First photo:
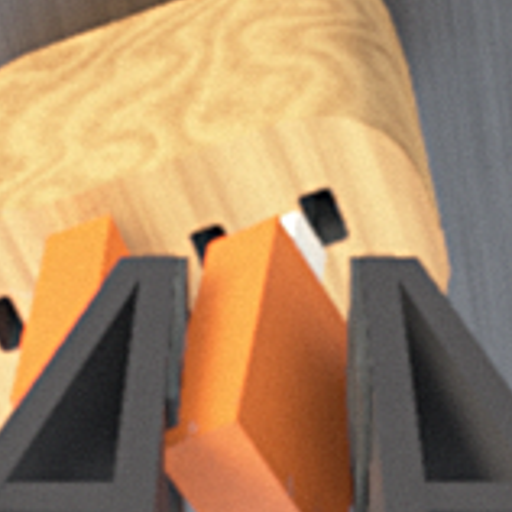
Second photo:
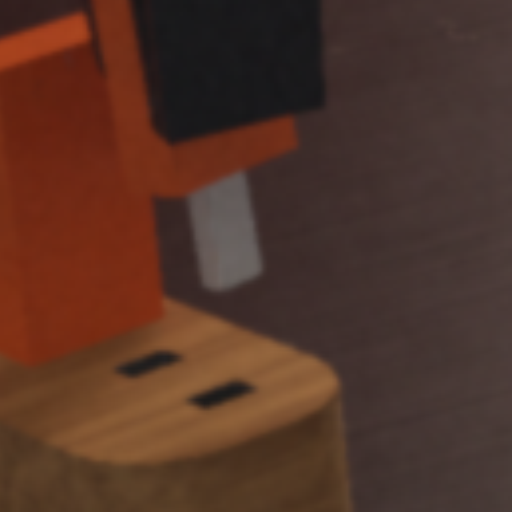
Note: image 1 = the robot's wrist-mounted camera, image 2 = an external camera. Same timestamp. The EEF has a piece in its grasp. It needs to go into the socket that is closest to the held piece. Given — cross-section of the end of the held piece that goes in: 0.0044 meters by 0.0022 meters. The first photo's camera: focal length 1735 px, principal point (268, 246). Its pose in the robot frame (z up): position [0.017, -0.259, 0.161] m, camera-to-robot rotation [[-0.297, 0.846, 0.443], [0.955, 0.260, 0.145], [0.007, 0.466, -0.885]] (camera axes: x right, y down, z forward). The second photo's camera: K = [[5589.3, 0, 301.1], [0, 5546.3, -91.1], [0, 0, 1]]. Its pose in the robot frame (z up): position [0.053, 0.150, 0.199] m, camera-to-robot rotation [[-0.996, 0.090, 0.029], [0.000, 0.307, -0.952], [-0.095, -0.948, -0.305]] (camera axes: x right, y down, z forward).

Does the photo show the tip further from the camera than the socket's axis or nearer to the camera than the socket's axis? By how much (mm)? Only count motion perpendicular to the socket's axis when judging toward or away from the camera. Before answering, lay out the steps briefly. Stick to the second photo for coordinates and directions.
The second photo: tip at (233, 280), socket at (221, 394)
The first photo: tip at (300, 238), socket at (323, 217)
Let g be the gap along the axis, d the offset away from the second photo's camera, and s the offset to the right in the second photo
s ≈ 1.8 mm
In the second photo it looks 8.4 mm out along the axis: 0.92 g + 0.39 d = 8.4
In the first photo it looks -1.9 mm across the axis (right is positive): -0.94 d + 0.33 s = -1.9
Solving: g = 8.0 mm, d = 2.7 mm
So: 2.7 mm further
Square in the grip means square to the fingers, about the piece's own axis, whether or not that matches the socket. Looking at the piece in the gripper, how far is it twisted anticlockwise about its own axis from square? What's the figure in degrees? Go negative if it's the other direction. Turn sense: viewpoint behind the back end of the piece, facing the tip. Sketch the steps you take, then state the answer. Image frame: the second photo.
Across its tip, its midline runs from (213, 289) to (253, 271)
Square in the fingers, that would run from (205, 287) to (260, 273)
So it's rolled about 30° anticlockwise
So: 30
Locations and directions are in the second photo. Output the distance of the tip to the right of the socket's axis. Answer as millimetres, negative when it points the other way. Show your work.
Tip at (233, 280), socket at (221, 394)
Gap along the axis ≈ 8.0 mm
Pushed straight in, it lands at (243, 378)
Its miss has a component of 23.9 px to the right
Scale that way ≈ 13.39 px/mm
Offset = 23.9 / 13.39 = 1.8 mm
So: 1.8
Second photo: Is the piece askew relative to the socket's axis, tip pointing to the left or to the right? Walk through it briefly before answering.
Tip at (233, 280)
10 mm back along its center line: (210, 153)
If it were straight, that would be at (219, 155)
The difference has a component of 9.2 px to the left
At about 13.51 px/mm, that's 9.2 / 13.51 = 0.7 mm
Its back end leans asin(0.7 / 10) = 4° that way, so its tip points to the right
So: Right
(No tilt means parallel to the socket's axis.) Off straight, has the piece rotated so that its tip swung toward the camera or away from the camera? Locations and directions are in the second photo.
Toward the camera
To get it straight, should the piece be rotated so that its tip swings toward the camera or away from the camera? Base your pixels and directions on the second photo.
Away from the camera
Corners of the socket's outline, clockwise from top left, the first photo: (296, 197), (330, 186), (350, 238), (317, 249)
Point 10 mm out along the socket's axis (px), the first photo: (328, 278)
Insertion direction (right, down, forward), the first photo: [-0.01, -0.47, 0.88]
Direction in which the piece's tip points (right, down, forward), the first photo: [0.10, -0.50, 0.86]
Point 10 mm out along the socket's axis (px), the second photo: (208, 270)
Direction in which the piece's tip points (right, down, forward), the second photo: [0.17, 0.96, 0.21]
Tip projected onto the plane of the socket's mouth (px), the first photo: (297, 191)
